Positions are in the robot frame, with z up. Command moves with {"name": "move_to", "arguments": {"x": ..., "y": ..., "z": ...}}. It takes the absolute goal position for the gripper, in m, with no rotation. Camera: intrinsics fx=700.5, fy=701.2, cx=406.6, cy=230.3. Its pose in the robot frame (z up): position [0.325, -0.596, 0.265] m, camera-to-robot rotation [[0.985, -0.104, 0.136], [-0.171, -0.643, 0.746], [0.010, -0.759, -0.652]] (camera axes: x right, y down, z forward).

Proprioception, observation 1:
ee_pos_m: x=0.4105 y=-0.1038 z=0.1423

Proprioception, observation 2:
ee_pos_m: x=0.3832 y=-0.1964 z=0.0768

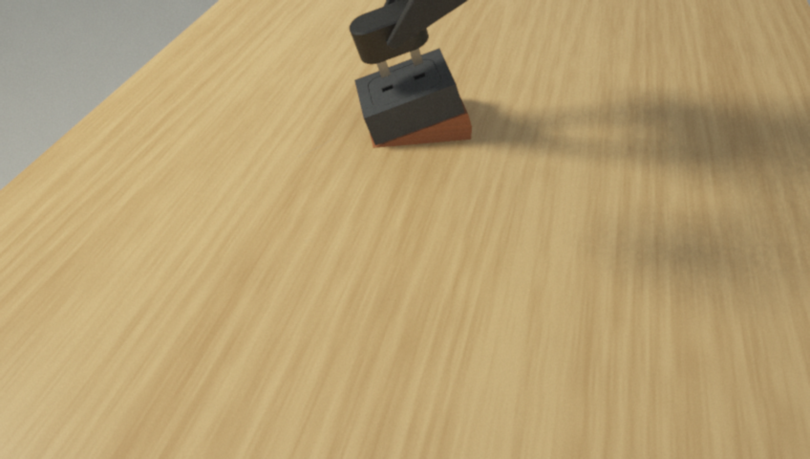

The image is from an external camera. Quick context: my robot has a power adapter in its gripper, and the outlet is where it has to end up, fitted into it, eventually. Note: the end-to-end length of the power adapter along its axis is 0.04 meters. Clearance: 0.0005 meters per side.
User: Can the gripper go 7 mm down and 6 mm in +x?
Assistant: {"name": "move_to", "arguments": {"x": 0.3892, "y": -0.1964, "z": 0.0698}}
